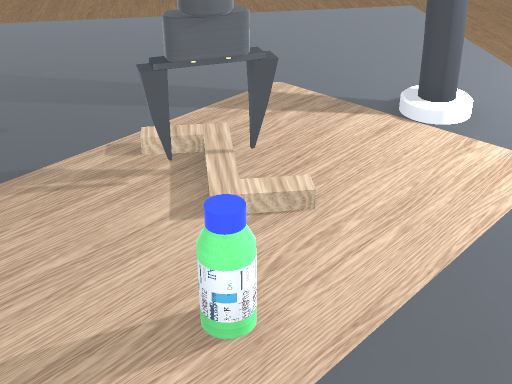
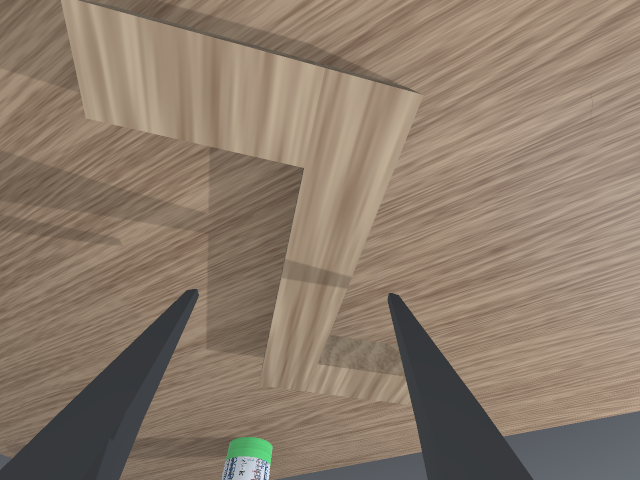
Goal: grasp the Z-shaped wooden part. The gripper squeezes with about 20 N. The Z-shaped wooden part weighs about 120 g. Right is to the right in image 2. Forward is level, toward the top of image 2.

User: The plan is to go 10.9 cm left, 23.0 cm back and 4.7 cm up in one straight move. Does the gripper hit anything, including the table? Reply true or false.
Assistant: true
